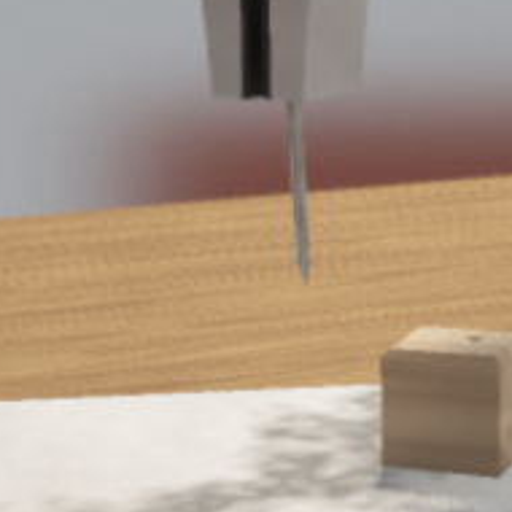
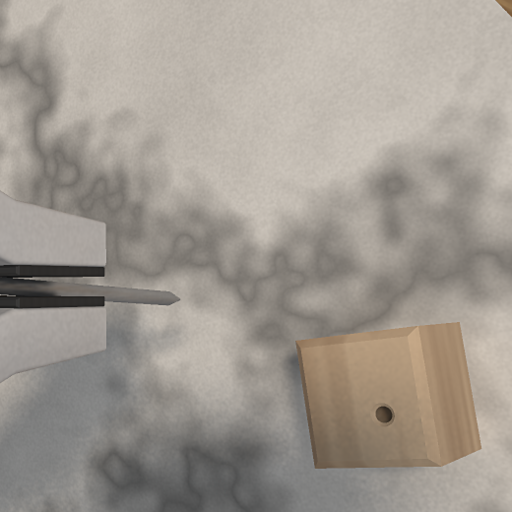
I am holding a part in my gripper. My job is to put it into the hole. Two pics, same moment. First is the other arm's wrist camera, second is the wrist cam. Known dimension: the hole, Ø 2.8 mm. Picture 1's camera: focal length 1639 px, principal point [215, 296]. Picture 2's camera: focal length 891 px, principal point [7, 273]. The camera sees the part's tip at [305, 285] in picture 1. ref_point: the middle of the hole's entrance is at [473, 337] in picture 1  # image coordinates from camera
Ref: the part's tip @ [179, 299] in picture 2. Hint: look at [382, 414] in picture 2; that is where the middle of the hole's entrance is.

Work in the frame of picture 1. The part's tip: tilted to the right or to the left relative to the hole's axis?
Right
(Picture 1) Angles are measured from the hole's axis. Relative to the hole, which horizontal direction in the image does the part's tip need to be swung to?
Left
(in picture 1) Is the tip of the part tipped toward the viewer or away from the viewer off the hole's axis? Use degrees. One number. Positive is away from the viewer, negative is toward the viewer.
-1
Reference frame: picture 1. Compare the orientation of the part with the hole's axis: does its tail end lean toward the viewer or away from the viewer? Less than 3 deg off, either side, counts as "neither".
neither
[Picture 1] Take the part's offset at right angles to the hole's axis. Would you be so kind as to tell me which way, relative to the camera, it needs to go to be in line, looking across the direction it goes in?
Away from the camera
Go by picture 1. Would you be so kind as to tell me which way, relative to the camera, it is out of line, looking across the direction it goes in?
Toward the camera
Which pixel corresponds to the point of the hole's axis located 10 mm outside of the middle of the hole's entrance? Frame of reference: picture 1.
[473, 287]
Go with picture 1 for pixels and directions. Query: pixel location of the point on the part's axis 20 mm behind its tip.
[297, 176]
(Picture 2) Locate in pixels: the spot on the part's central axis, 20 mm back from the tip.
[112, 294]
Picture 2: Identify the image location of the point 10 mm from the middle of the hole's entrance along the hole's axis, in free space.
[358, 421]
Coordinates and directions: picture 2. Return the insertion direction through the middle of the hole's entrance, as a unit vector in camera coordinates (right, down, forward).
[0.69, 0.01, 0.73]
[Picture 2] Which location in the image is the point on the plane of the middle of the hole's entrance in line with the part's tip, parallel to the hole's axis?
[221, 298]
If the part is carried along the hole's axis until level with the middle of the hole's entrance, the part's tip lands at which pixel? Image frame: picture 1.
[307, 362]
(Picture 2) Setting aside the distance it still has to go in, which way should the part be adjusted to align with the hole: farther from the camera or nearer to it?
Nearer
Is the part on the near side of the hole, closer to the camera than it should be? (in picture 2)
No
